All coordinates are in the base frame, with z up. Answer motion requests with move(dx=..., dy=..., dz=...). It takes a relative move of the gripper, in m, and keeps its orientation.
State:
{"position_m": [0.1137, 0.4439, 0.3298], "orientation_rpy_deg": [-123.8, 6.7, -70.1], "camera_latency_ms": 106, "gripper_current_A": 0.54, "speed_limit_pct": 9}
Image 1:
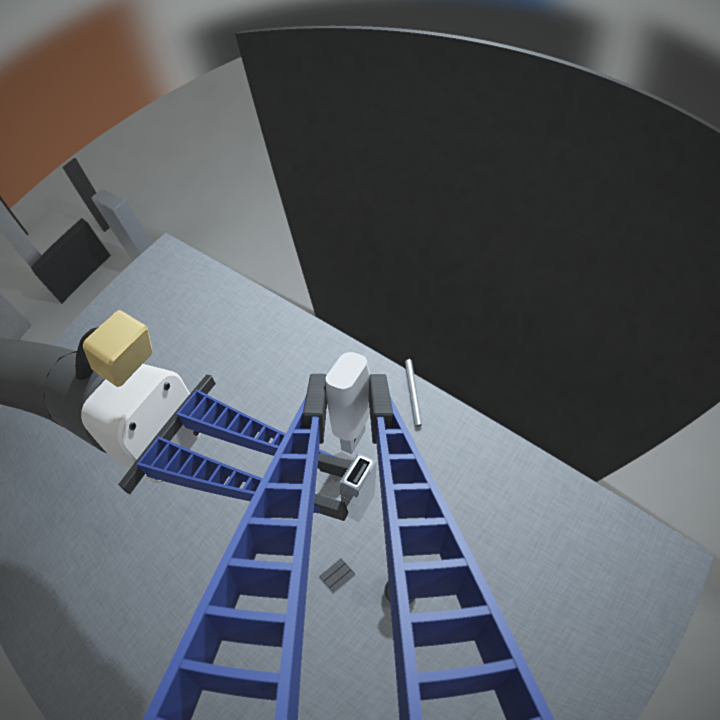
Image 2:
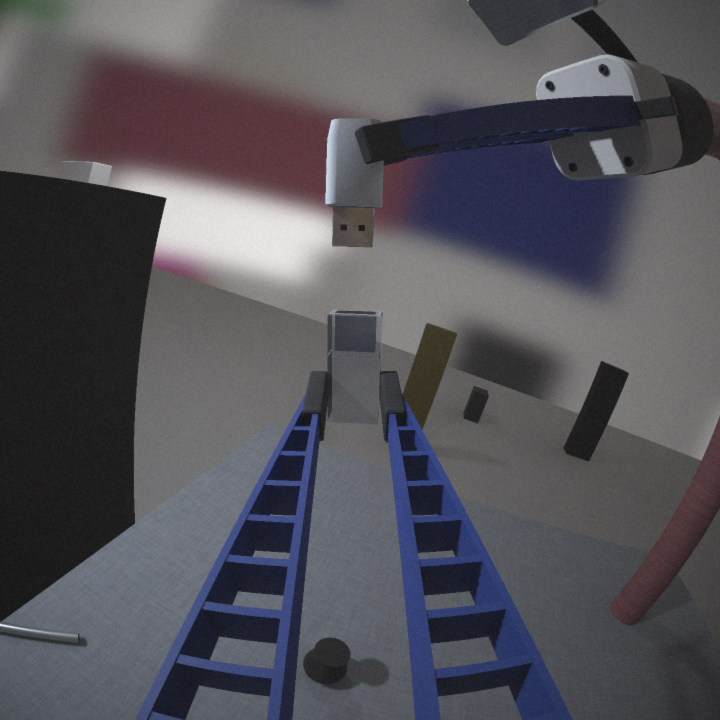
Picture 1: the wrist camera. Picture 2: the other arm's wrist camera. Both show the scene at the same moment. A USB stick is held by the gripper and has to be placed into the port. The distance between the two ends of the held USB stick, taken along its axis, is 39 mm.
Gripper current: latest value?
0.54 A
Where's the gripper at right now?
[0.1137, 0.4439, 0.3298]
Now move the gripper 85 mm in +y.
move(dx=0.0000, dy=0.0850, dz=0.0000)
